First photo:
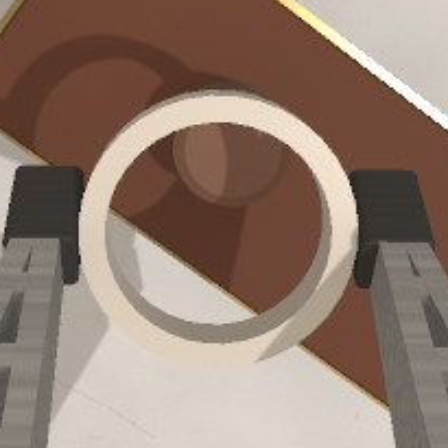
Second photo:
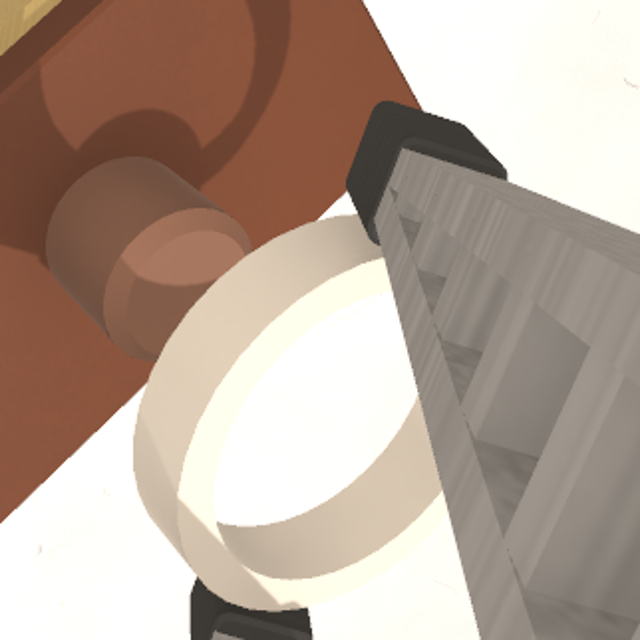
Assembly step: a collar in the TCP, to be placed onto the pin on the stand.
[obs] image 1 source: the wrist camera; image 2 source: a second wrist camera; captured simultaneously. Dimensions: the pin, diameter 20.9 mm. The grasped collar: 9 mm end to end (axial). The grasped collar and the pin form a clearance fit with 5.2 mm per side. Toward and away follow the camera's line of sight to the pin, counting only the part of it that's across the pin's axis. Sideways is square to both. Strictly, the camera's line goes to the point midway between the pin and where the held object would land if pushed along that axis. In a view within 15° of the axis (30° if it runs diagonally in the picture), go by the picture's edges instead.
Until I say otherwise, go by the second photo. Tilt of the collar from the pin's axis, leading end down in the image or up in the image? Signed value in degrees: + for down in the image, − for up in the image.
0

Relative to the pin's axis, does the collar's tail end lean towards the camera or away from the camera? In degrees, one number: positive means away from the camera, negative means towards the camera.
0

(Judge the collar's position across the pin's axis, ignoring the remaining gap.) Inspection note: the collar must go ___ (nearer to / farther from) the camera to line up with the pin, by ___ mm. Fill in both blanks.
Farther from, 7 mm

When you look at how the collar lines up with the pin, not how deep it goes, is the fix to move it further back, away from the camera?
Yes
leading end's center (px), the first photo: (215, 221)
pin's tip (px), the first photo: (233, 150)
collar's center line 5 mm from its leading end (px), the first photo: (217, 229)
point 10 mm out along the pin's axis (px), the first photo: (236, 159)
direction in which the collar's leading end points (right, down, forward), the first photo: [-0.01, -0.17, 0.99]
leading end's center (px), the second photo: (305, 392)
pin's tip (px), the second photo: (189, 294)
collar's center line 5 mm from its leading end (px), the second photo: (336, 419)
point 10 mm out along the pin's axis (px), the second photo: (233, 334)
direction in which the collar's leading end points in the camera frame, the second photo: [-0.50, -0.41, 0.77]
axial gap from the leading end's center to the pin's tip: 30 mm
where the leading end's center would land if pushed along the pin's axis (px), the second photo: (158, 259)
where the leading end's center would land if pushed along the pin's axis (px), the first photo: (207, 183)
